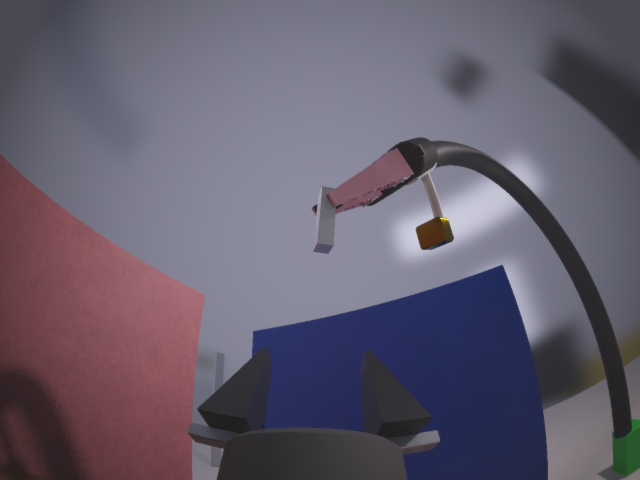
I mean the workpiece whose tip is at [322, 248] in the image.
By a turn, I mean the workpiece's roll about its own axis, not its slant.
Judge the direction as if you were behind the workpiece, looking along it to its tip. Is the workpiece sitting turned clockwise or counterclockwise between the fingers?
Clockwise
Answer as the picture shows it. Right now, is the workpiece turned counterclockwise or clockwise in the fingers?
Counterclockwise
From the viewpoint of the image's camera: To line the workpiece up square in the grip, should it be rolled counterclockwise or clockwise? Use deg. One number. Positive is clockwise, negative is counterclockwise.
19
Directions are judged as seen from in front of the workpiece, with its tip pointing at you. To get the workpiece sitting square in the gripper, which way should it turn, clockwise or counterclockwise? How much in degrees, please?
19° clockwise
